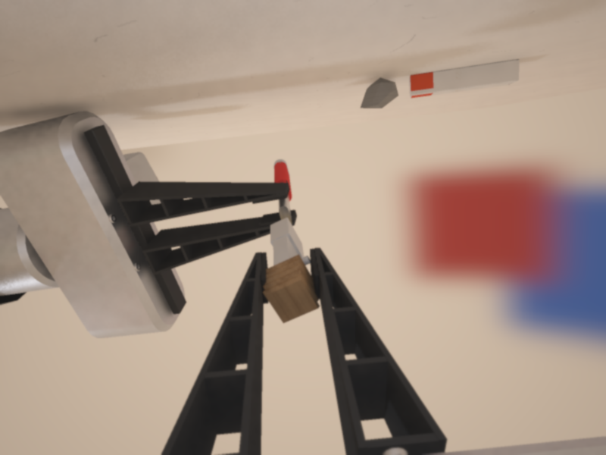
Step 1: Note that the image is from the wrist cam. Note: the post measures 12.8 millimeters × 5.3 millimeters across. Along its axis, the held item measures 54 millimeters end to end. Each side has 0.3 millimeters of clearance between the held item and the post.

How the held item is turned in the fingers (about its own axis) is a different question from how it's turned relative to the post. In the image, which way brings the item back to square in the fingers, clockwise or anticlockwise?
clockwise

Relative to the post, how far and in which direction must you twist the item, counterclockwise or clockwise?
Twist it 12.4° clockwise.

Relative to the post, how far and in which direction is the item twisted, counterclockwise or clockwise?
It's twisted 12.4° counterclockwise.
